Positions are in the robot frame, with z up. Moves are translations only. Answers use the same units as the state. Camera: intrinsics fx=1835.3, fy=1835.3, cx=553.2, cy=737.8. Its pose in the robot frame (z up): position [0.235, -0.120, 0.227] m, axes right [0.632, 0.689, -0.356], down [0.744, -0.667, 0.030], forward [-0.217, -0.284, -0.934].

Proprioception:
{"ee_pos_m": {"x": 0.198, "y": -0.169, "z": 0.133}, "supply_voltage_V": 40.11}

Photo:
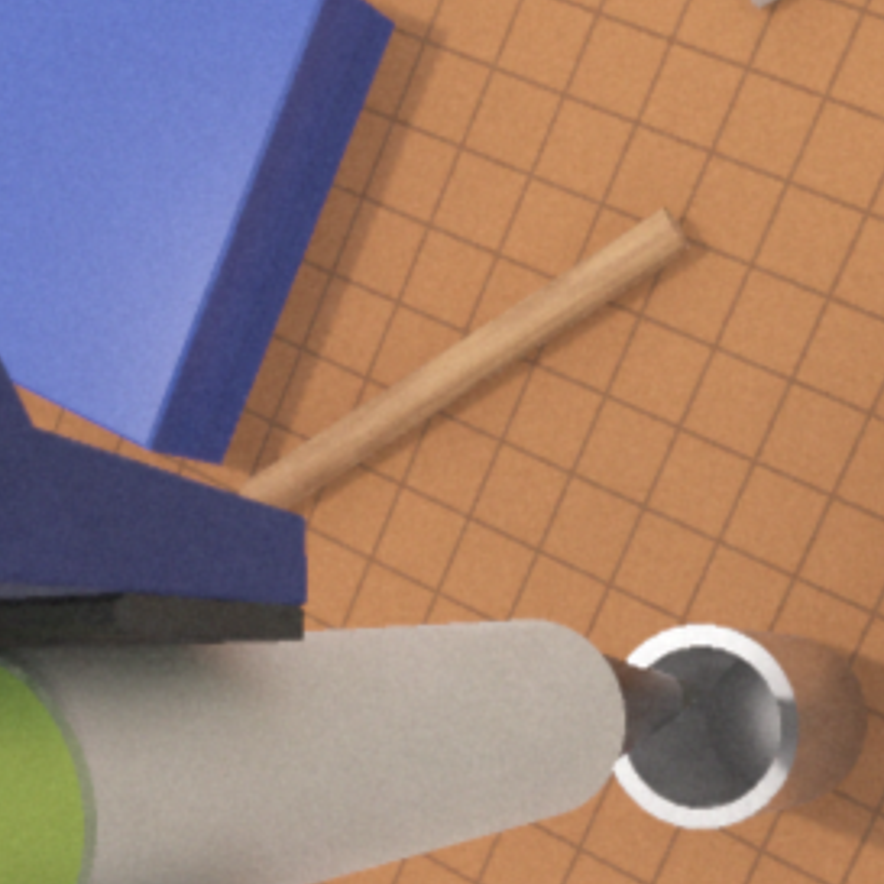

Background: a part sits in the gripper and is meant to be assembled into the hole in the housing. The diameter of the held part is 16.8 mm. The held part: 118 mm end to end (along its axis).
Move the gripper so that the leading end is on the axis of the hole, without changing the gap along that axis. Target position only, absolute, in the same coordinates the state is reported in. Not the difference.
{"x": 0.200, "y": -0.173, "z": 0.133}
